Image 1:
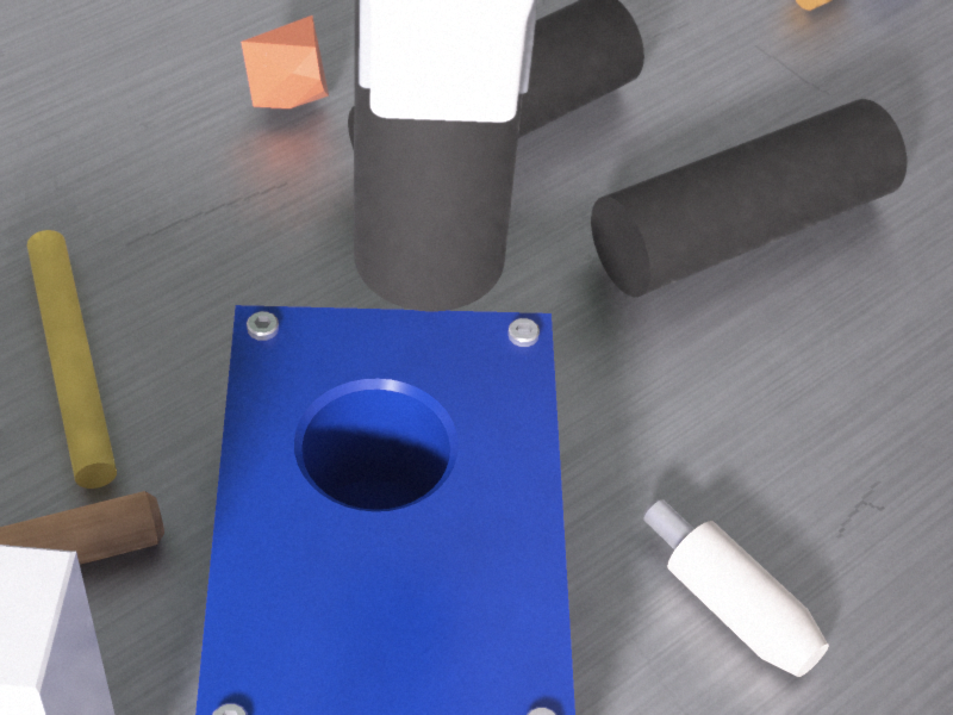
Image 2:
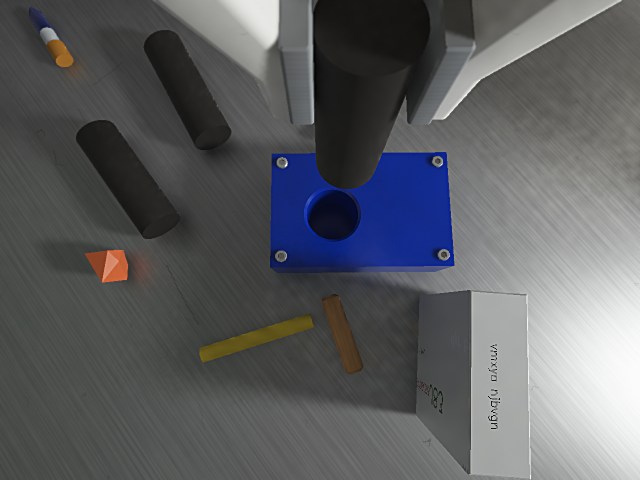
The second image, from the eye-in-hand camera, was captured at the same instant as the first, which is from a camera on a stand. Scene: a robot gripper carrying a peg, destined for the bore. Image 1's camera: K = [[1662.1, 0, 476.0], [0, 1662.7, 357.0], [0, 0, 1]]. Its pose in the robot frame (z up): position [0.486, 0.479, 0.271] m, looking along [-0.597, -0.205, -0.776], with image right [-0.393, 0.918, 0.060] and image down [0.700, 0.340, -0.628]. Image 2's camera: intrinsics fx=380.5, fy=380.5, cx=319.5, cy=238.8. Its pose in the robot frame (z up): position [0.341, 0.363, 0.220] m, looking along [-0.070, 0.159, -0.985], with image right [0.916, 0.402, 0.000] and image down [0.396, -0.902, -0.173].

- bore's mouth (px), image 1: (376, 443)
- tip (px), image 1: (429, 254)
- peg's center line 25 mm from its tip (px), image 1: (436, 132)
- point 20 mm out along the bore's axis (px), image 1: (377, 372)
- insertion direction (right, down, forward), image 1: [-0.06, 0.63, 0.78]
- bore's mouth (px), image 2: (332, 213)
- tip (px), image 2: (346, 159)
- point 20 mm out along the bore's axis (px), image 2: (333, 203)
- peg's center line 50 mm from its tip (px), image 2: (360, 81)
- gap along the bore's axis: 54 mm
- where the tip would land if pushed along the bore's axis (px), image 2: (339, 199)
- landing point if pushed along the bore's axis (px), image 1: (418, 460)
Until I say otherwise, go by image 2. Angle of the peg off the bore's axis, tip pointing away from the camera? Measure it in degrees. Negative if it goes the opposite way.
0
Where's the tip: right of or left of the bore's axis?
right
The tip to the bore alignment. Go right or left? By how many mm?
left, 2 mm
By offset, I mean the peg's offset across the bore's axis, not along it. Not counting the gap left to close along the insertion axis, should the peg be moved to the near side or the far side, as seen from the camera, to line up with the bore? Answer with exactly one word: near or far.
near
